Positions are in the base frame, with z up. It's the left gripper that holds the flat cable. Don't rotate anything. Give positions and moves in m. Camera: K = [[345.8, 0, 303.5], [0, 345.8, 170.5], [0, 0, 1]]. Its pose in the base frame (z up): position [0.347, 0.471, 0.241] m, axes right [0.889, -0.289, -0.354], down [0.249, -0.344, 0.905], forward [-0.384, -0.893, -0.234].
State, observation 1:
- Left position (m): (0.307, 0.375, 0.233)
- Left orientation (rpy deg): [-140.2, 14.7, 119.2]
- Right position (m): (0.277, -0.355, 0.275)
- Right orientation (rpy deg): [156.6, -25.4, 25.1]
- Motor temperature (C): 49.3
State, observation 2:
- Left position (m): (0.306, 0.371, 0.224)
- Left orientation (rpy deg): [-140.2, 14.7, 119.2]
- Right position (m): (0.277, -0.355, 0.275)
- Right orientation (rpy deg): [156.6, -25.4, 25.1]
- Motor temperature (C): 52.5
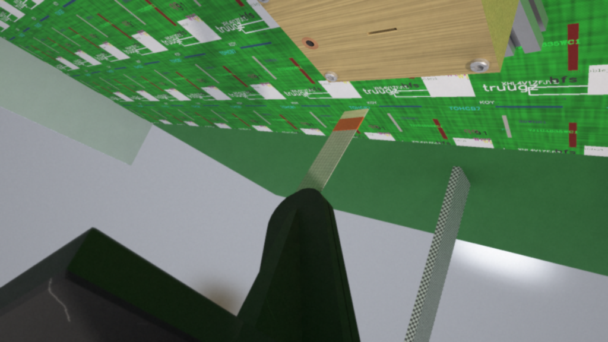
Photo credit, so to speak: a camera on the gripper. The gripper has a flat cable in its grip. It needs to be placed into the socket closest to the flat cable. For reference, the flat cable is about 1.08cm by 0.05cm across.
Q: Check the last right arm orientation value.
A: [156.6, -25.4, 25.1]
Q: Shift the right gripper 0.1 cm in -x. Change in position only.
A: (-0.001, 0.000, 0.000)
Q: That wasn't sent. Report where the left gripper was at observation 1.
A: (0.307, 0.375, 0.233)
